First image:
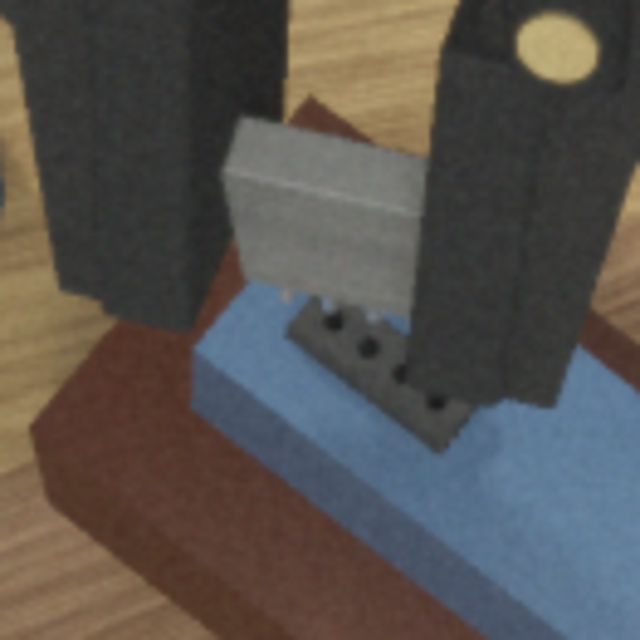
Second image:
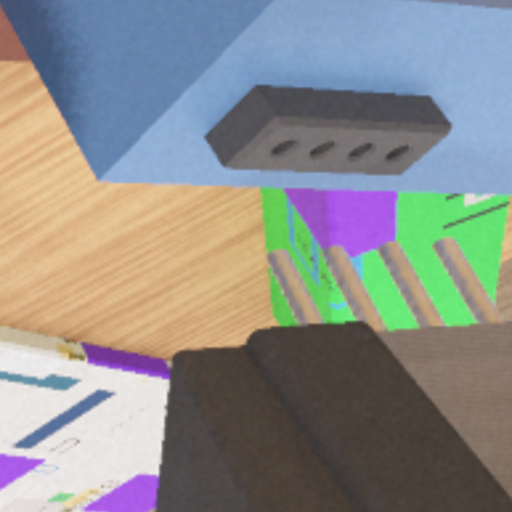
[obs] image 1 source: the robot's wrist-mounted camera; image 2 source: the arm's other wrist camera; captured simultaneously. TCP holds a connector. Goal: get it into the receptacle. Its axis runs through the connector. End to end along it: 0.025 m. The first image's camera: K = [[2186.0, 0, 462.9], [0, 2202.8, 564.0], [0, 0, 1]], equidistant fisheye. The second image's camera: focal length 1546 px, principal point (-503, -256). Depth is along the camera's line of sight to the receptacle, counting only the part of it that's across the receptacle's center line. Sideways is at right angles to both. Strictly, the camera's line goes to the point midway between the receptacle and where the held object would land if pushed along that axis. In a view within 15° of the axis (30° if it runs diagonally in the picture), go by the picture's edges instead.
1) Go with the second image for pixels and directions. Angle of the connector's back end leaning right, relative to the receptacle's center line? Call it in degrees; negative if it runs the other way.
-5
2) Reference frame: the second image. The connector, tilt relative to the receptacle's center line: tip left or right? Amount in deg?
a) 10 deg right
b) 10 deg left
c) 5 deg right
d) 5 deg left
c
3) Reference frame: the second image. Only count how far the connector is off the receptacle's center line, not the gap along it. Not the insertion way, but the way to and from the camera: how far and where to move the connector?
2.9 mm farther from the camera
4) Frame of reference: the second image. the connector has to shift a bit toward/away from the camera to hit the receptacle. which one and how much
away, 2.9 mm
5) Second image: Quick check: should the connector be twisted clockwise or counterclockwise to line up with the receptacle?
clockwise
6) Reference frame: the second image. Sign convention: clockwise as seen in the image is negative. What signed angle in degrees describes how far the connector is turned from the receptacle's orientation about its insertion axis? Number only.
22
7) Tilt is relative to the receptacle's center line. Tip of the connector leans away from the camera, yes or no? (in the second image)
Yes
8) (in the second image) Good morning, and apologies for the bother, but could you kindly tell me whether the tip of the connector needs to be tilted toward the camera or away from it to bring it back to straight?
Toward
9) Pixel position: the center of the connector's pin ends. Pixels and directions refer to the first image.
(352, 309)
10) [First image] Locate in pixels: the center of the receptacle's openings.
(386, 360)
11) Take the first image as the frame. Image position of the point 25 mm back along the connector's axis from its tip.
(336, 165)
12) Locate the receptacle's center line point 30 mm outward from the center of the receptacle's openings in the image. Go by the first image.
(428, 237)
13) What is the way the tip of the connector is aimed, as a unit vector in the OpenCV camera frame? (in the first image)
[-0.01, 0.28, 0.96]
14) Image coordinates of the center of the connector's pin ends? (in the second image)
(360, 249)
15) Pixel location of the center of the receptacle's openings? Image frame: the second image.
(343, 151)
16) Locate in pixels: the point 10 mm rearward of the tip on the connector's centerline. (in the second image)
(444, 403)
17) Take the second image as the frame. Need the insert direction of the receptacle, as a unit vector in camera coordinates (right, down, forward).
[-0.20, -0.66, 0.73]
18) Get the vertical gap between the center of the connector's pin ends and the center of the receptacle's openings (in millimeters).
7.0 mm
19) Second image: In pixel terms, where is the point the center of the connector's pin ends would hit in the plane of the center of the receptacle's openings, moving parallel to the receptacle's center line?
(296, 153)
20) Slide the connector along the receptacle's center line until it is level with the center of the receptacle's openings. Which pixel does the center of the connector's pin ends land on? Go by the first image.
(345, 335)
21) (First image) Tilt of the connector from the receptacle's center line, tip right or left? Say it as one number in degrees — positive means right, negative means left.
8
